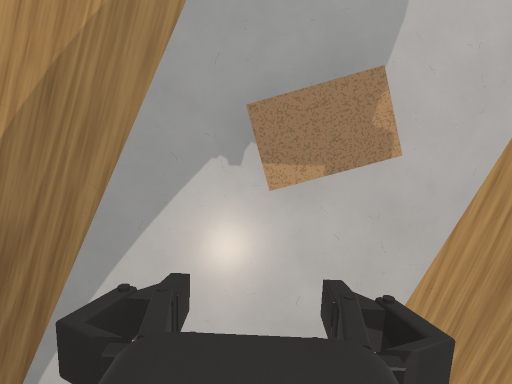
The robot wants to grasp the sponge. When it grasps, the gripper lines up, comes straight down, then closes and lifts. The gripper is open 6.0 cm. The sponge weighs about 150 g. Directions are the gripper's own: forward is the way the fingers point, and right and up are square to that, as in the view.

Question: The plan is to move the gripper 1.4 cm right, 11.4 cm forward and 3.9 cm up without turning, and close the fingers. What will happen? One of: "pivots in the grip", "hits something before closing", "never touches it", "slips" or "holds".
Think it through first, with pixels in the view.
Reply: Open fingertips: (239, 176) and (316, 179)
Their height above the table: 1.5 cm
Way in: a finger hits the sponge at (320, 177).
Answer: hits something before closing

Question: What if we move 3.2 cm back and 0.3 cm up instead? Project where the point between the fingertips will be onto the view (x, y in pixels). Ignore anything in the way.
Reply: (254, 329)

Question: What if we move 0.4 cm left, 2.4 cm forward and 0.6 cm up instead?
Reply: (250, 262)

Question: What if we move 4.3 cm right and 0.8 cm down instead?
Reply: (348, 315)

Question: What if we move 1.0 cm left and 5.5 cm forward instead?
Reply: (241, 250)

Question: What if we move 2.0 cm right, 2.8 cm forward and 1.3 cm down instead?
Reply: (292, 294)

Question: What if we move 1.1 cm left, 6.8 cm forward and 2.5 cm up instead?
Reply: (241, 206)

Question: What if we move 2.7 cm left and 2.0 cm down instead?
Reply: (196, 331)

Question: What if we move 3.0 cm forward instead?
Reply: (256, 268)
